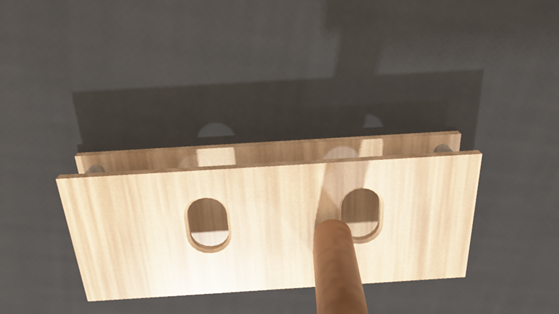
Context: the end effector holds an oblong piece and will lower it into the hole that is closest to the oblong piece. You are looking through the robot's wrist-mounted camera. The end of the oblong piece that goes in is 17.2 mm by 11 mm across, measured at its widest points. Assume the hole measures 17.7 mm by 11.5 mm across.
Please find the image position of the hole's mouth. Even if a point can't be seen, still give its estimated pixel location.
(361, 216)
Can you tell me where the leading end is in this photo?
(331, 243)
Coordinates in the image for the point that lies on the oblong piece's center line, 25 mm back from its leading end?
(339, 300)
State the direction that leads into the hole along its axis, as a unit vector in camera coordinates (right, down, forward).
[-0.04, -0.41, 0.91]
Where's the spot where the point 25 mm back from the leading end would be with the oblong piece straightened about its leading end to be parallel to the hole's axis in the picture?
(345, 300)
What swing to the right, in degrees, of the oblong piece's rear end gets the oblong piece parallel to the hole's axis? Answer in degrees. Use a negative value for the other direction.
3
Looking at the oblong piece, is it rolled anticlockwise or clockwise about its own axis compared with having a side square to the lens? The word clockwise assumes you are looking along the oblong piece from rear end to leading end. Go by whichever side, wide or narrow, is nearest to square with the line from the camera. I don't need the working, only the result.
Clockwise
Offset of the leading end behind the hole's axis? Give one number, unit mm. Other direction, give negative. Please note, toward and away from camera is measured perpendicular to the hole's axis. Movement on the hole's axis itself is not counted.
5
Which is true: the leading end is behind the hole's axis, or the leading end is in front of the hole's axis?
Behind
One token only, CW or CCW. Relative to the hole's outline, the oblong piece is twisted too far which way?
CW
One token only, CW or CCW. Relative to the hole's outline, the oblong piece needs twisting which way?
CCW
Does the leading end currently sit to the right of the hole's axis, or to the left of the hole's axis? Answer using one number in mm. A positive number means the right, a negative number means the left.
-11
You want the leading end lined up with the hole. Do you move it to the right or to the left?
Right
